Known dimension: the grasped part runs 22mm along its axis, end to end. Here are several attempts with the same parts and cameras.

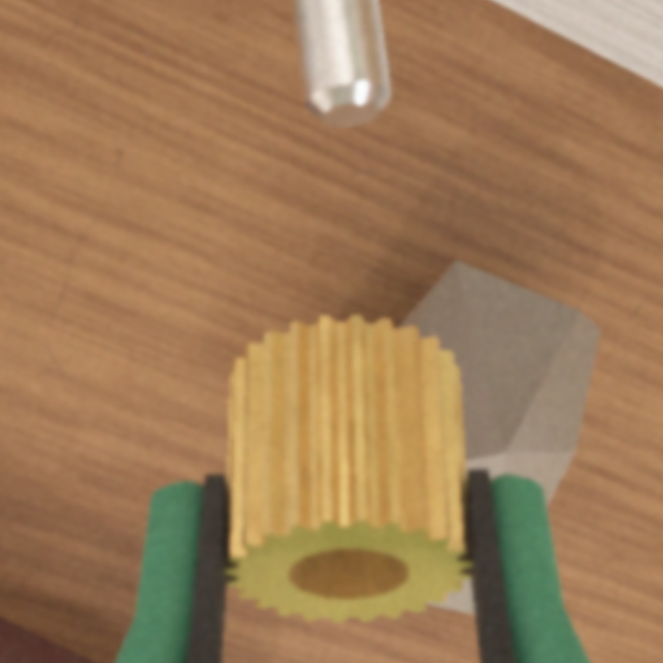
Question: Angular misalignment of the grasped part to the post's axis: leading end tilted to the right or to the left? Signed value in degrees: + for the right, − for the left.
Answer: 5
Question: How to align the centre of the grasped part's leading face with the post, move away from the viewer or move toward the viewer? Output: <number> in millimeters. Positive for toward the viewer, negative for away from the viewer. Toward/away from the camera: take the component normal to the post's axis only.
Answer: 0.6

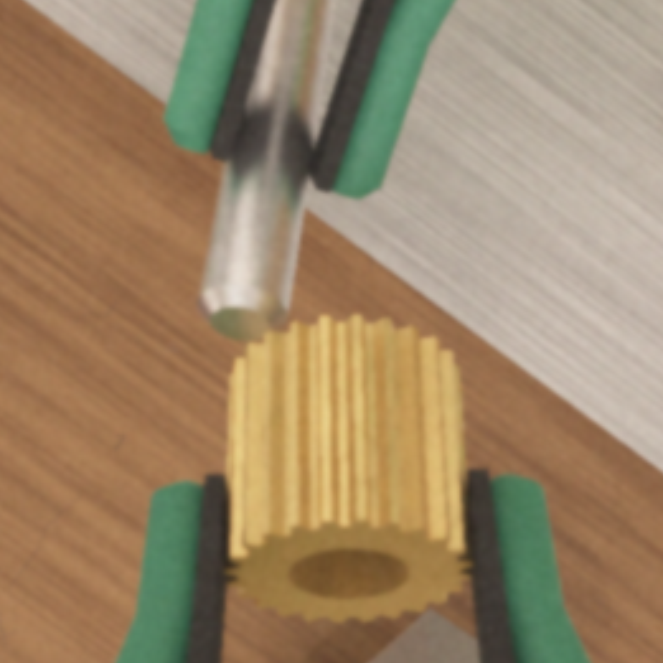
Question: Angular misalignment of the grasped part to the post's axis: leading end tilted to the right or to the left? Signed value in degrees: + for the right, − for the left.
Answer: -7
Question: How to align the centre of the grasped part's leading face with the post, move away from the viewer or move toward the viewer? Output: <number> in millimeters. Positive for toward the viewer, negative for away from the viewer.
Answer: 3.8

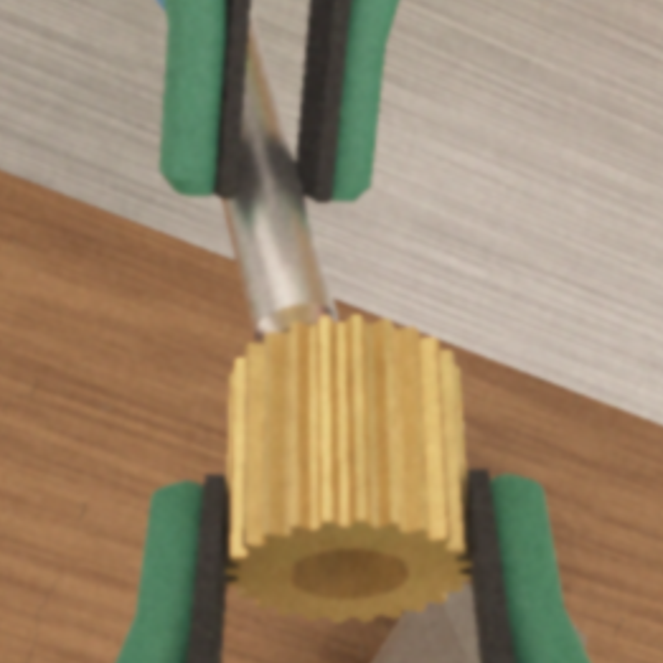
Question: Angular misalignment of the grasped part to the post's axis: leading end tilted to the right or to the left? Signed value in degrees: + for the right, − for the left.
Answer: 12
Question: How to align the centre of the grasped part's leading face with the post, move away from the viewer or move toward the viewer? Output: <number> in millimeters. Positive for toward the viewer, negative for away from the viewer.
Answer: -3.2
